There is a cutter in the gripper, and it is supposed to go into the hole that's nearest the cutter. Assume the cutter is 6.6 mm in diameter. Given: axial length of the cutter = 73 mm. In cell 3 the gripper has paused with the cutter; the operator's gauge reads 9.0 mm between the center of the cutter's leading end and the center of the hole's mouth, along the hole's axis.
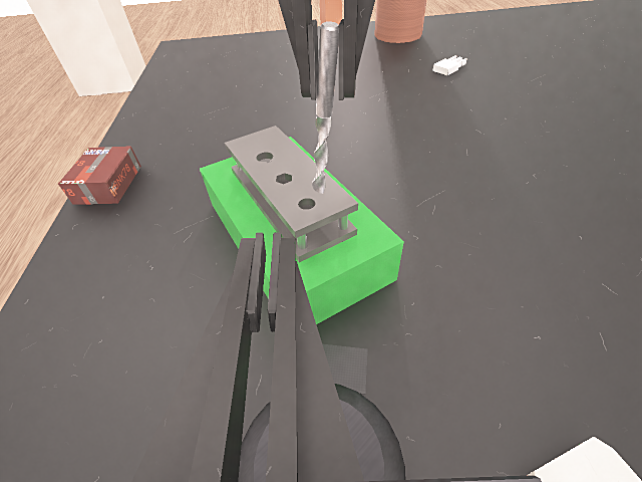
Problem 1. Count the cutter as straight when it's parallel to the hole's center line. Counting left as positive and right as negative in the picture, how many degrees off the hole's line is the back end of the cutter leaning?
-6°
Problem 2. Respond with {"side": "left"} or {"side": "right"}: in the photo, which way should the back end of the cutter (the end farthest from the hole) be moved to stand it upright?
{"side": "left"}
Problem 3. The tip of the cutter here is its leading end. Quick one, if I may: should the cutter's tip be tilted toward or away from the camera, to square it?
Toward
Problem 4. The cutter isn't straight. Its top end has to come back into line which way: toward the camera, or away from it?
away
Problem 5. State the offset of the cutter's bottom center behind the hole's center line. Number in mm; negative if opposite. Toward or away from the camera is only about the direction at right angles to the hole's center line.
-1.0
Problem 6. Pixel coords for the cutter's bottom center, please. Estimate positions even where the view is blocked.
(318, 190)
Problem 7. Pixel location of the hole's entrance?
(306, 203)
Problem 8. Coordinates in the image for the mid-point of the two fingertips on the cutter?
(328, 96)
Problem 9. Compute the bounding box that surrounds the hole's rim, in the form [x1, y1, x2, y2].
[298, 198, 315, 209]
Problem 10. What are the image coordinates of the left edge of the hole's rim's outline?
(298, 204)
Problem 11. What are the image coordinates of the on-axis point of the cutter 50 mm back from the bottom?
(325, 91)
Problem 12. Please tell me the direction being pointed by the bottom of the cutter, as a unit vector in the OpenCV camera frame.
[-0.05, 0.65, 0.76]
